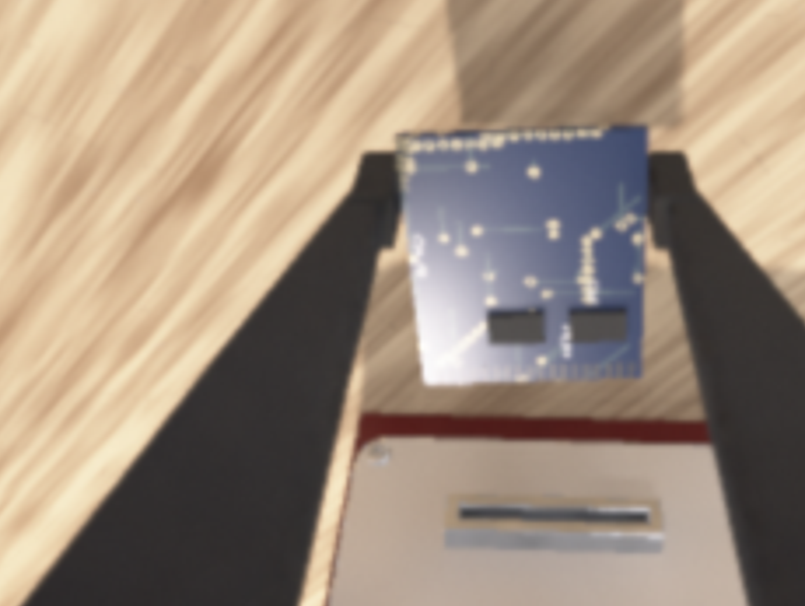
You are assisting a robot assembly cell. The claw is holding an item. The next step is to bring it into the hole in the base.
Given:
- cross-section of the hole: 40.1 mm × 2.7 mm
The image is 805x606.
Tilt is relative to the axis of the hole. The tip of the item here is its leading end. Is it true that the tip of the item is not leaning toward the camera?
No
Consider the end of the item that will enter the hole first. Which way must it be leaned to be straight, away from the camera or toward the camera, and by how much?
Away from the camera, 7°
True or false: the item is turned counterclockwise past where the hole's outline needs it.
True
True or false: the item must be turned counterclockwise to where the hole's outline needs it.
False
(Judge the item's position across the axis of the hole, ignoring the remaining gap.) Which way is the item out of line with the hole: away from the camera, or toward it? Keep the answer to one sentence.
It is out of line toward the camera.
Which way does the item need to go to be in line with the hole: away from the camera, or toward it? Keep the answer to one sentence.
It needs to go away from the camera.
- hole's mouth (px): (553, 513)
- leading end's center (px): (533, 378)
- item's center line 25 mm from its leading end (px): (528, 270)
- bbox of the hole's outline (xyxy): [459, 505, 648, 522]
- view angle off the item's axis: 46°
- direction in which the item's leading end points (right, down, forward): [0.04, 0.83, 0.56]
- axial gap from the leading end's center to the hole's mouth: 50.0 mm
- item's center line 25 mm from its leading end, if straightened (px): (533, 282)
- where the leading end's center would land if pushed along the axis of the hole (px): (534, 528)
